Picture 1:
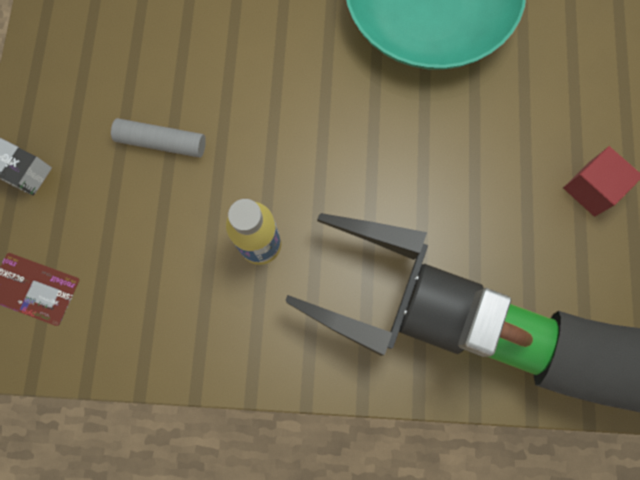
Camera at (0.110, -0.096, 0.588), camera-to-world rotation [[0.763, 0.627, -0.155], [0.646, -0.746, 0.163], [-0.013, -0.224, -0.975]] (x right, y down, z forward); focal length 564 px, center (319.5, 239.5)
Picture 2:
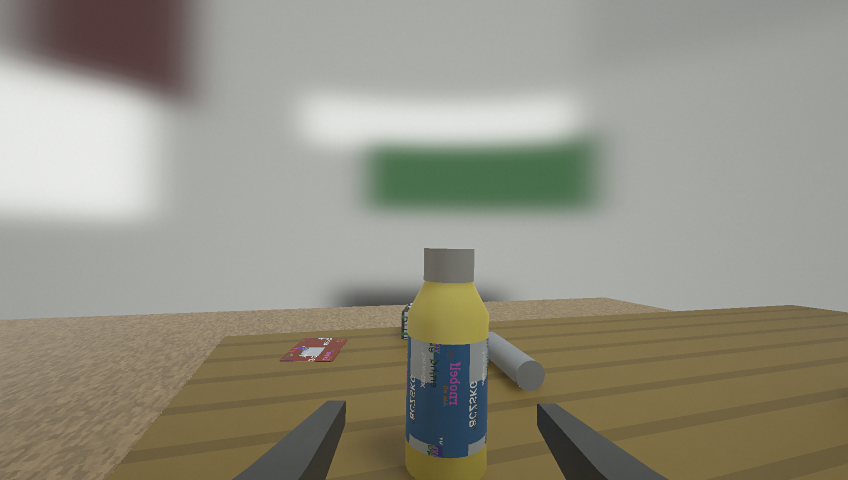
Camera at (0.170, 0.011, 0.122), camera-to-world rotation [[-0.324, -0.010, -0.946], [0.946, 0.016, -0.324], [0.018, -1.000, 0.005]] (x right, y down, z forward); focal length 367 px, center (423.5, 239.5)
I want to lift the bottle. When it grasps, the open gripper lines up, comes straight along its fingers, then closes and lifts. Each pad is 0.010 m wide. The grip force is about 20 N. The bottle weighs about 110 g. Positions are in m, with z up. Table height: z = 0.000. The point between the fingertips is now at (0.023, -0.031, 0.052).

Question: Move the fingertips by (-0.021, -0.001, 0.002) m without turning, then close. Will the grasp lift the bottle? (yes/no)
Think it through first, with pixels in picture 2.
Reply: Open fingertips: (367, 387) and (535, 389)
Their height above the table: 0.053 m
Way in: clear.
Between the pads: nothing. They close 0.010 m short of it.
Answer: no

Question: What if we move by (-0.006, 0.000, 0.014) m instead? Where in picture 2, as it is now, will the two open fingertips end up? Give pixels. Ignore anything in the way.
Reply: (354, 372) and (538, 374)

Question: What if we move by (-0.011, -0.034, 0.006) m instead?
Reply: (295, 376) and (463, 379)

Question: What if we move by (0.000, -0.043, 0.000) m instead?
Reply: (261, 395) and (436, 397)
